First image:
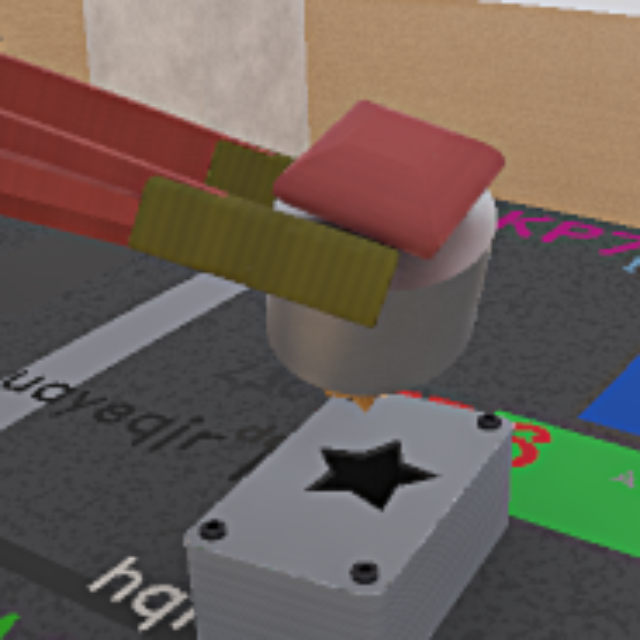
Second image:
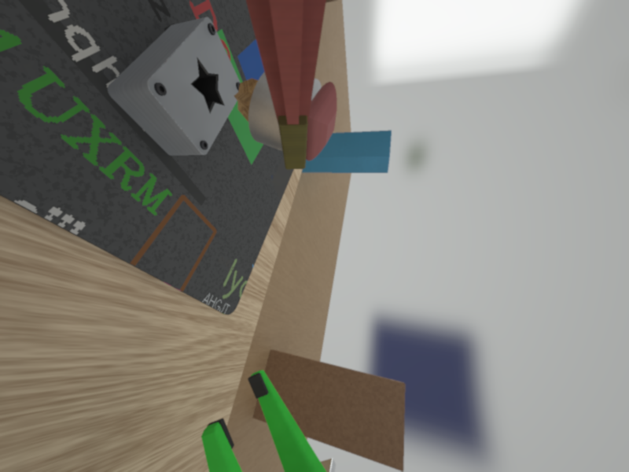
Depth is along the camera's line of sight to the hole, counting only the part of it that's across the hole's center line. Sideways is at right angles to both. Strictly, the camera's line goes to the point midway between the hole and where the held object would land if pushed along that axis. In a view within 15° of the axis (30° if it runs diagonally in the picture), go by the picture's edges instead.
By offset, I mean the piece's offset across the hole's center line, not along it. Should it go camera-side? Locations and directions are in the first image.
No.
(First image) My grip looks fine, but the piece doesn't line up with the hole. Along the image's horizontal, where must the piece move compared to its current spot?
To the right of it.
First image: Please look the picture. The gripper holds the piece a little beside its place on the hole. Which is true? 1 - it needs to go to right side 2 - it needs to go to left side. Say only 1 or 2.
1
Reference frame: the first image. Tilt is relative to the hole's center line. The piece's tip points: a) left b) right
a
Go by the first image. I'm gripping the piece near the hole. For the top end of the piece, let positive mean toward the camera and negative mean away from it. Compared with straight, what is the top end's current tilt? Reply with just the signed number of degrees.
18
